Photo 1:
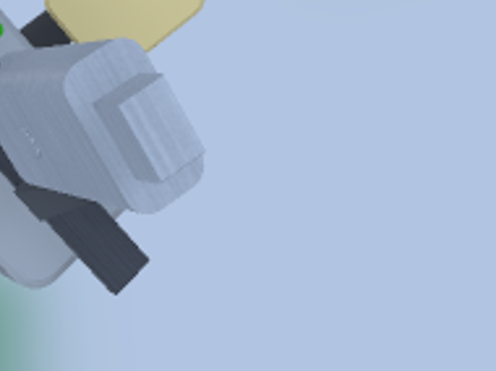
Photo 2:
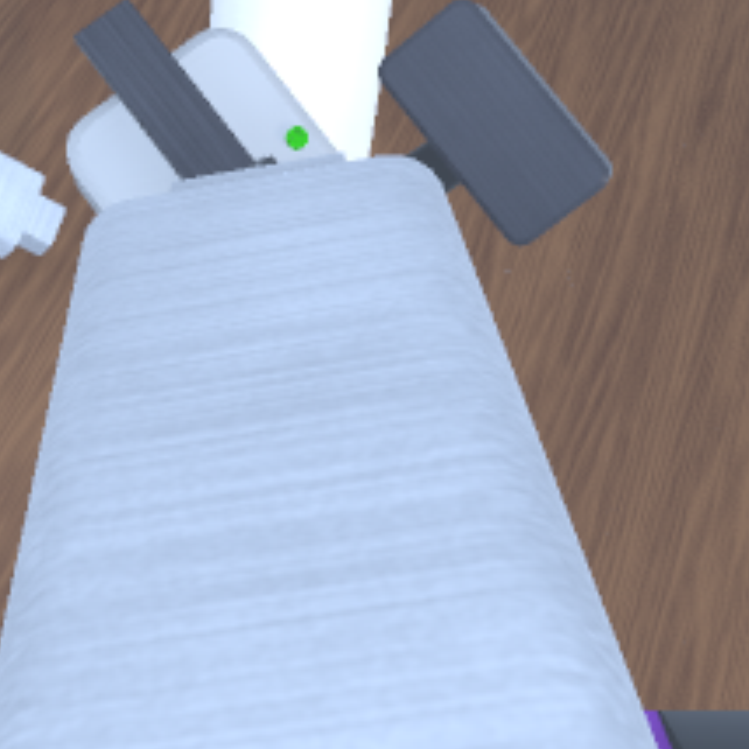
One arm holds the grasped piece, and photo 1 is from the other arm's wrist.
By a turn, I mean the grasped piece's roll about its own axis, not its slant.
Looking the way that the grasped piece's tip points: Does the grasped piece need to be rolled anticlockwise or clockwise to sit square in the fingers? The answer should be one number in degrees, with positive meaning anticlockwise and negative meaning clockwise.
-11

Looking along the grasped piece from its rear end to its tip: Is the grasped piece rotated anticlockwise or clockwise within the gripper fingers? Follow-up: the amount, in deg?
11° anticlockwise
